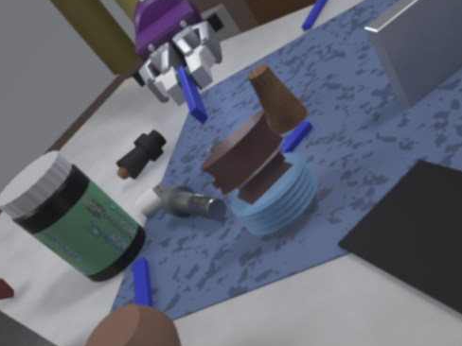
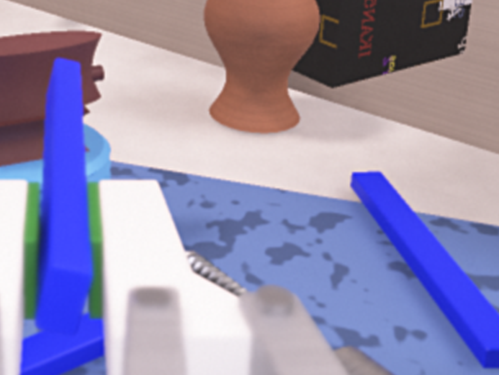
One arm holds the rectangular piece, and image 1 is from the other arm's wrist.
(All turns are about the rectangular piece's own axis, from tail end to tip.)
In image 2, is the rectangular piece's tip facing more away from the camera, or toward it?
away
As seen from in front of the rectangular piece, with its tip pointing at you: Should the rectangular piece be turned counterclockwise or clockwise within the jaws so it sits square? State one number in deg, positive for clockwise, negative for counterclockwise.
13
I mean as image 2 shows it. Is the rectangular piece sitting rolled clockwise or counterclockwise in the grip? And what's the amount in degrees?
13° clockwise
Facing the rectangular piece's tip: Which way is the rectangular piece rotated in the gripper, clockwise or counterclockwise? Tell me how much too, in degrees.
13° counterclockwise
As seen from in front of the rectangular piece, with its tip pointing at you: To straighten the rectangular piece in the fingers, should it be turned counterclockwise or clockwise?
clockwise
